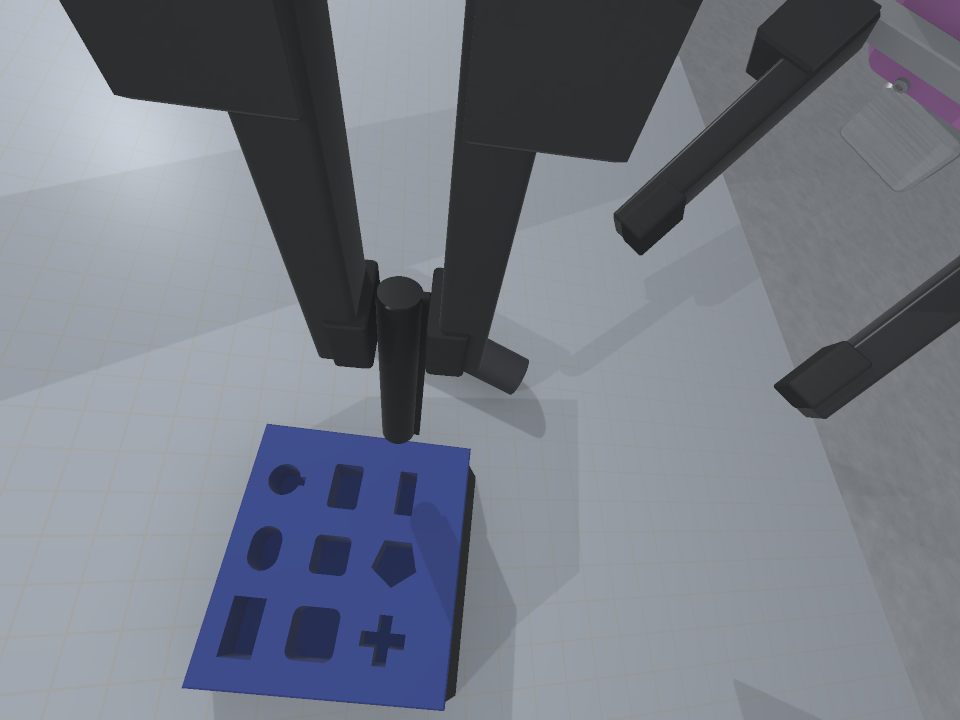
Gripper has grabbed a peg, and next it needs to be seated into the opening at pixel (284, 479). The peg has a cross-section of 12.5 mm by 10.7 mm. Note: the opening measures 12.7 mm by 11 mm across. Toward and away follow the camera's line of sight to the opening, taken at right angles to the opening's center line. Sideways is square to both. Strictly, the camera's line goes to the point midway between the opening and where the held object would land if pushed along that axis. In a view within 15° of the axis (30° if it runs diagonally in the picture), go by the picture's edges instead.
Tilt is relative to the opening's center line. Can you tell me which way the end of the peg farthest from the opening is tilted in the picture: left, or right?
Right

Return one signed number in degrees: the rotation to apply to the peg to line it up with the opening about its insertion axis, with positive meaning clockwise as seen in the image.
3

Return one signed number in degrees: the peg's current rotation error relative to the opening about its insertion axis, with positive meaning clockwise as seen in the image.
-3

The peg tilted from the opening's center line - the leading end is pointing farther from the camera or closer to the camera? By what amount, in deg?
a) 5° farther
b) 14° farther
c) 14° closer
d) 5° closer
d

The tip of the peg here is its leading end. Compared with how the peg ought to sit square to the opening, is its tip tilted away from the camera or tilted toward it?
Toward it
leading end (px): (398, 429)
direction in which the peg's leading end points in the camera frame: [-0.14, 0.57, 0.81]
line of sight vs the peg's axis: 27°
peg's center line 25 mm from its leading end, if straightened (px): (396, 400)
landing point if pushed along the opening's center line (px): (400, 449)
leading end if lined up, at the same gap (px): (267, 461)
